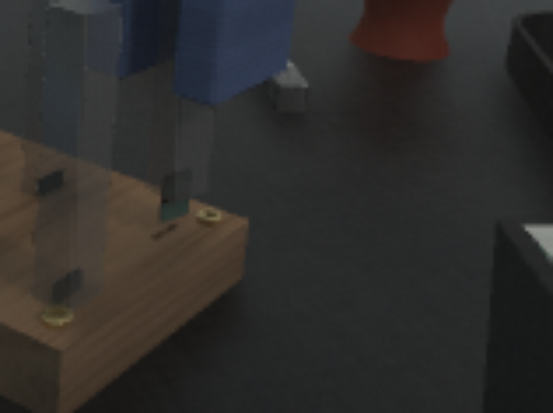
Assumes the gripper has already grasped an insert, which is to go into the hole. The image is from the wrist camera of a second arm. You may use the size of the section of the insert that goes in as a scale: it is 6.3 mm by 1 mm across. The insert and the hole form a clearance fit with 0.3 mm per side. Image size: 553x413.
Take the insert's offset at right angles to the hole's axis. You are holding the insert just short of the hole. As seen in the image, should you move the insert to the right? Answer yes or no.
No
